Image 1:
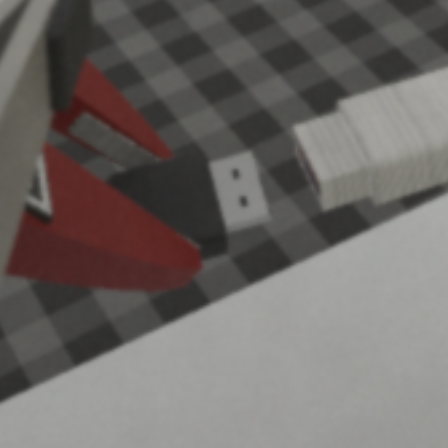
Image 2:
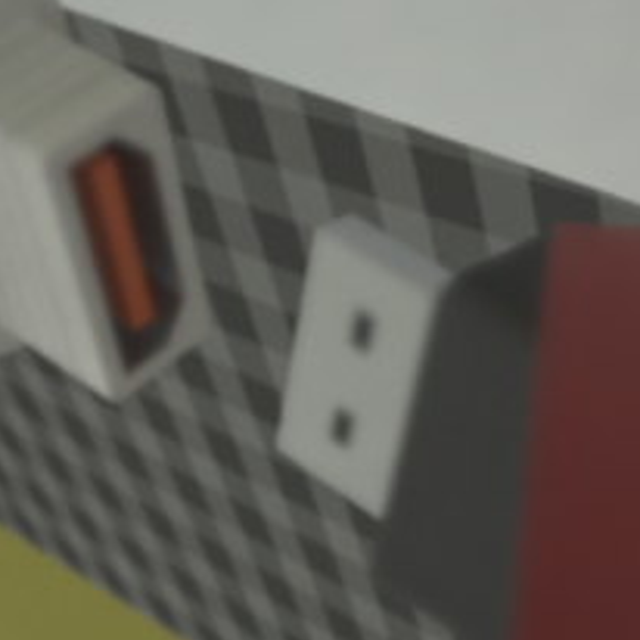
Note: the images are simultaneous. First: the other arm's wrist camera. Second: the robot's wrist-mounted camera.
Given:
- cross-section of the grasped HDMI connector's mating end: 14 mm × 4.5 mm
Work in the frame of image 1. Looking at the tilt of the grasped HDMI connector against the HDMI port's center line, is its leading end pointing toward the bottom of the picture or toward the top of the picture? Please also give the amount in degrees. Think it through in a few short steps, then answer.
Leading end at (261, 187)
20 mm back along its center line: (161, 215)
If it were straight, that would be at (162, 219)
The difference has a component of 3.9 px toward the top of the picture
At about 5.4 px/mm, that's 3.9 / 5.4 = 0.7 mm
Its back end leans asin(0.7 / 20) = 2° that way, so its leading end points toward the bottom of the picture
Answer: 2° down
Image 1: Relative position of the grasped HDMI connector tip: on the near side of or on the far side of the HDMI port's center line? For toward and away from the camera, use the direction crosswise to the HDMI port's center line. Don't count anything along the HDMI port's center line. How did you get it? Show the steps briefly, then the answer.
Image 1: leading end at (261, 187), HDMI port at (308, 167)
Image 2: leading end at (320, 328), HDMI port at (134, 254)
Let g be the gap along the axis, d the offset away from image 1's camera, and s the offset downward in image 1
s ≈ 0.9 mm
In image 1 it looks 9.8 mm out along the axis: 0.98 g + 0.18 d = 9.8
In image 2 it looks 10.4 mm out along the axis: 0.76 g + 0.64 d - 0.11 s = 10.4
Solving: g = 8.9 mm, d = 5.8 mm
Answer: Far side
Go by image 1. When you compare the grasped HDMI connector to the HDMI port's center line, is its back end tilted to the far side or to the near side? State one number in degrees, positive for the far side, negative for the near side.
+3
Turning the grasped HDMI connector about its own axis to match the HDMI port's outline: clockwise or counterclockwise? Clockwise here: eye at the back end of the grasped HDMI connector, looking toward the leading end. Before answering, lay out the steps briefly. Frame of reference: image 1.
Across its leading end, its midline runs from (252, 157) to (270, 219)
Matched to the HDMI port, that would run from (253, 164) to (269, 212)
So it's rolled about 18° clockwise
Answer: Counterclockwise
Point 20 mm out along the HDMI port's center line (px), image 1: (208, 199)
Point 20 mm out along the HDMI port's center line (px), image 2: (414, 426)
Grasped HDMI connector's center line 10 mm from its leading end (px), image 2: (463, 420)
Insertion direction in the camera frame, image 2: [-0.76, -0.48, 0.44]
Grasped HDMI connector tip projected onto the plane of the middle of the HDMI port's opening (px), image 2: (207, 260)
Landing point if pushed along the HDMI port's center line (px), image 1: (304, 173)
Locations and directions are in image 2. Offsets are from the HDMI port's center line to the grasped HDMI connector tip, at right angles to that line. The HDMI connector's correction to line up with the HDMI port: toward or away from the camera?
Toward
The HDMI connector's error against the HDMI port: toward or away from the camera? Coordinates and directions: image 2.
Away
